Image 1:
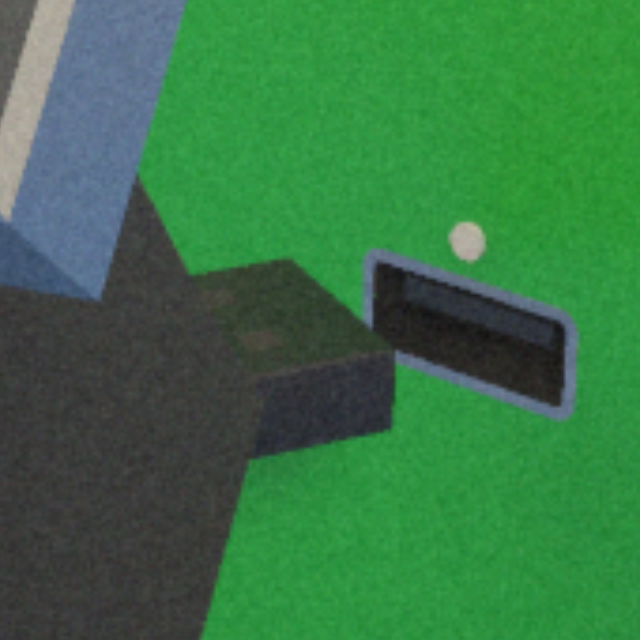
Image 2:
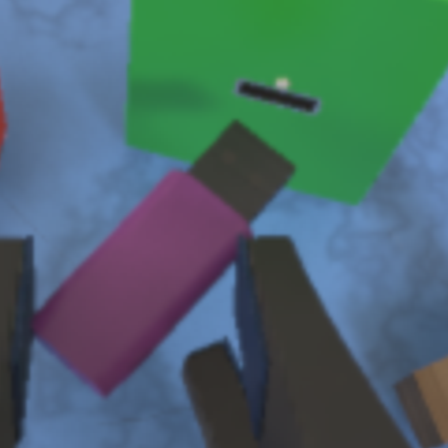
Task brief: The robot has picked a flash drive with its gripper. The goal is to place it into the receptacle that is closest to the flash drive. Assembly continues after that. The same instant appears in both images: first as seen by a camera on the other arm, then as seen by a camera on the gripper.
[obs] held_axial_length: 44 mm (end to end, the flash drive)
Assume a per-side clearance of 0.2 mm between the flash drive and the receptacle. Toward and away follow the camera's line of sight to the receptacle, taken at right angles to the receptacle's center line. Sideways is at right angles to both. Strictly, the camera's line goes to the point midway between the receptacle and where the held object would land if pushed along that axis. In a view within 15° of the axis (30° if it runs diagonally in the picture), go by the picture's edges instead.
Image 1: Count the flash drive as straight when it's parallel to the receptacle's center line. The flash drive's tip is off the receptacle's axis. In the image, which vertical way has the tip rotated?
Down
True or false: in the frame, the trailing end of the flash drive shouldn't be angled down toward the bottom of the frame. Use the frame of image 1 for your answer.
False
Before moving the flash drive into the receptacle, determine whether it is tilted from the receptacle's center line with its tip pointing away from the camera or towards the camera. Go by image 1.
towards
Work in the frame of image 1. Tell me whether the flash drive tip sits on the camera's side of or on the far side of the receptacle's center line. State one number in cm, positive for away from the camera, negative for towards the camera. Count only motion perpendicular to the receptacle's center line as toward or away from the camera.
-0.19
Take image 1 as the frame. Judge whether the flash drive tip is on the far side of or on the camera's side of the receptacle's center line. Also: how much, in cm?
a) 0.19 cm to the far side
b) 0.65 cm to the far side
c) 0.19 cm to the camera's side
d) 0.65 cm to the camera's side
c
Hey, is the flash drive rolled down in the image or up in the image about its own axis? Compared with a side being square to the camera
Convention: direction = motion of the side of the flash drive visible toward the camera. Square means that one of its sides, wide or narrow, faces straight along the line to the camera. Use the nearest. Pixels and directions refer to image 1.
down
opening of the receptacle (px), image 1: (467, 332)
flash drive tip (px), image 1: (342, 340)
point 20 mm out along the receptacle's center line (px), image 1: (217, 473)
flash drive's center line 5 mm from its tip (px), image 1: (250, 358)
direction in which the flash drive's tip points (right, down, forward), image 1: [0.89, -0.13, 0.45]
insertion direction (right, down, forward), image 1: [0.60, -0.25, 0.76]
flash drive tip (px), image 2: (264, 147)
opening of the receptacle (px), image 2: (277, 96)
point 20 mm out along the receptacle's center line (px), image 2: (248, 213)
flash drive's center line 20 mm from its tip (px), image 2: (177, 243)
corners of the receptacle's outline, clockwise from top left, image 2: (241, 80), (318, 100), (312, 112), (237, 93)
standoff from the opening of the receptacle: 1.03 cm
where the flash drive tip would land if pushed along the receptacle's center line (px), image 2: (279, 87)
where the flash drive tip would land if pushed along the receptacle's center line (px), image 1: (465, 274)
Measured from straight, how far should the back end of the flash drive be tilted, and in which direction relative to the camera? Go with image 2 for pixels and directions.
2°, away from the camera
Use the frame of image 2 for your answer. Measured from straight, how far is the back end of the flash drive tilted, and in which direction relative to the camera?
2°, toward the camera
